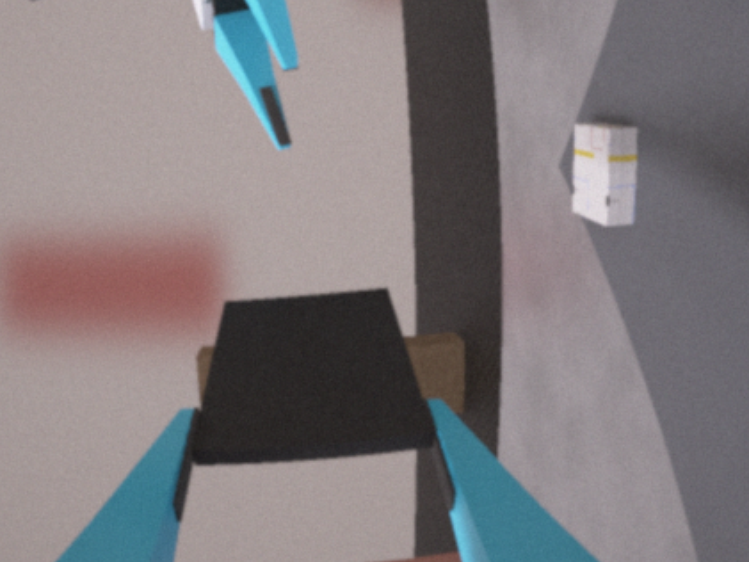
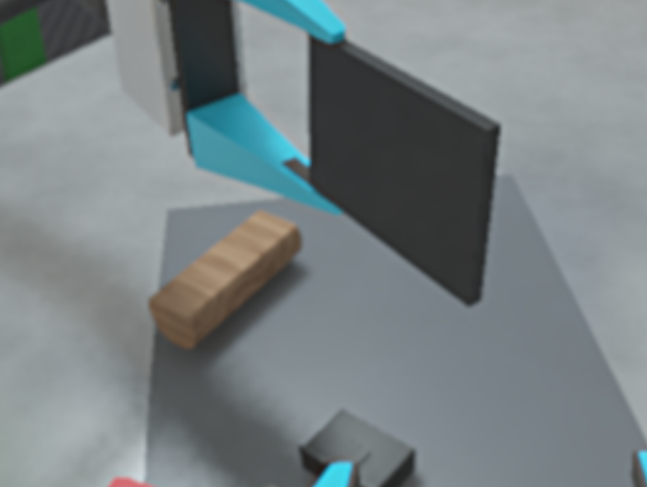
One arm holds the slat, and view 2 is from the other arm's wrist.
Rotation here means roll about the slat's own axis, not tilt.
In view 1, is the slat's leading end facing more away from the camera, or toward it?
Away
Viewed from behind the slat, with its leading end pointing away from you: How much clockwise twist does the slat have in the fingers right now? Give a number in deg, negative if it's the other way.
-3
